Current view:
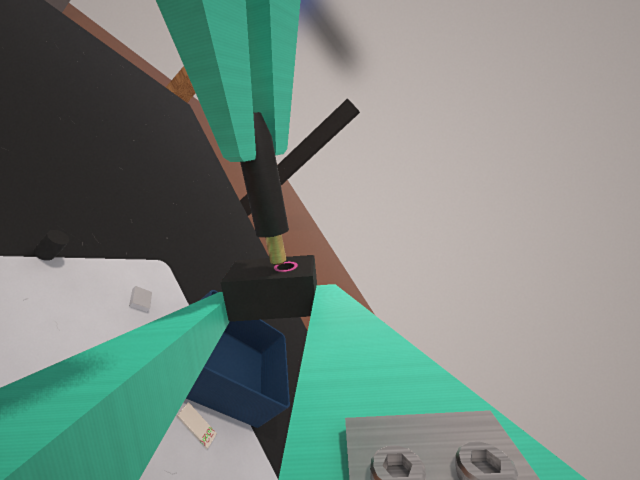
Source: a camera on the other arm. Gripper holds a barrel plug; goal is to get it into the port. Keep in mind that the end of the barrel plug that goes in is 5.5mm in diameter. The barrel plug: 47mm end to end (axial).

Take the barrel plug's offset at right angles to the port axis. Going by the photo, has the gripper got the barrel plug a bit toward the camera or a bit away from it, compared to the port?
A bit toward the camera, 2.4 mm.
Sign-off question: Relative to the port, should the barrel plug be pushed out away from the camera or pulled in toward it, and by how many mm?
Out away from the camera, 2.4 mm
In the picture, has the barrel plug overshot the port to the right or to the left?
It has overshot to the left.
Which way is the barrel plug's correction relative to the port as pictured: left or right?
Right
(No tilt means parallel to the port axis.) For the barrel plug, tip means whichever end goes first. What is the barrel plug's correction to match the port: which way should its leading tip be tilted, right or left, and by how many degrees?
Left, 3 degrees
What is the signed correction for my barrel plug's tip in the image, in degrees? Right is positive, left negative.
-3°
